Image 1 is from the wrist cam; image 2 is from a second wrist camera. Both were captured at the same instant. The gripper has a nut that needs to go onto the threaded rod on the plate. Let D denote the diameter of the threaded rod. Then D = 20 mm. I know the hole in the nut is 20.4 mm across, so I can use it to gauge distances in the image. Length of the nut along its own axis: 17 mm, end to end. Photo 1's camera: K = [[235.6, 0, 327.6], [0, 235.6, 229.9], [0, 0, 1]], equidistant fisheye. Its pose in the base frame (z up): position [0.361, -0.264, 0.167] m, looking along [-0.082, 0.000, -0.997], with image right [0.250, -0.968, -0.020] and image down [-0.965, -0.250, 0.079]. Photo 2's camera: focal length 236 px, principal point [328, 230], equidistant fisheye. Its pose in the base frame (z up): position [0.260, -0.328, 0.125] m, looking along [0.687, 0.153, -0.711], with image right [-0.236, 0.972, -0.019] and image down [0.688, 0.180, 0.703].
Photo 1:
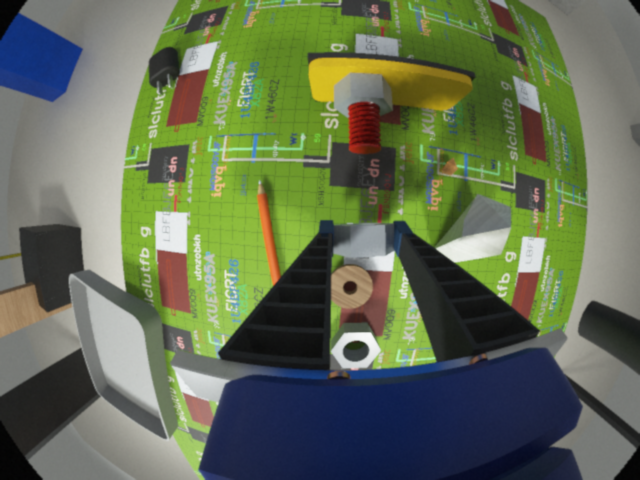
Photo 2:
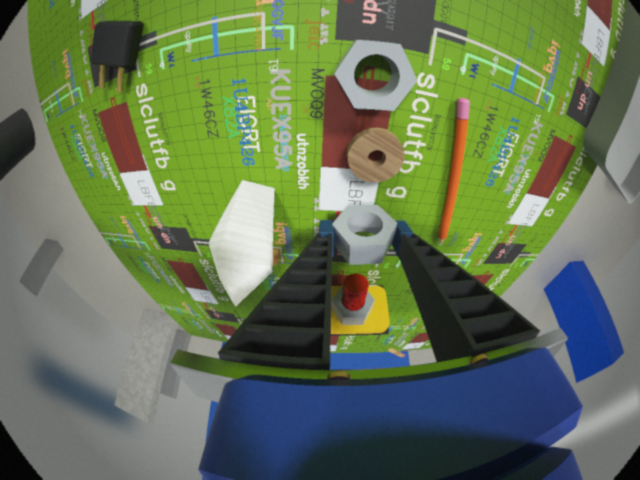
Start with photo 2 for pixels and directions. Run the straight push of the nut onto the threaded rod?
No. Move the nut 0.6 mm left and 0.8 mm to the near side. Then push it straight on.
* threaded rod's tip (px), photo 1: [365, 150]
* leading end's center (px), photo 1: [363, 223]
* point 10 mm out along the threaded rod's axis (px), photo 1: [365, 166]
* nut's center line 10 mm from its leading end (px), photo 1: [364, 240]
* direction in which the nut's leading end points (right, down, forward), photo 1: [-0.03, -1.00, -0.06]
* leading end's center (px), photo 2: [363, 243]
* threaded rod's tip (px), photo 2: [356, 283]
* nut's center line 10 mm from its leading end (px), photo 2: [364, 232]
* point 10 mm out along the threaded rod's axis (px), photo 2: [357, 275]
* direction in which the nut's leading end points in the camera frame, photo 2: [0.05, 0.69, 0.72]
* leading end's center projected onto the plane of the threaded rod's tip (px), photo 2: [357, 282]
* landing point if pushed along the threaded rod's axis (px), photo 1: [363, 150]
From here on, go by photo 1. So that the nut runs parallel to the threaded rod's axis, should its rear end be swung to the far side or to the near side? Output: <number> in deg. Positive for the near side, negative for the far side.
-1
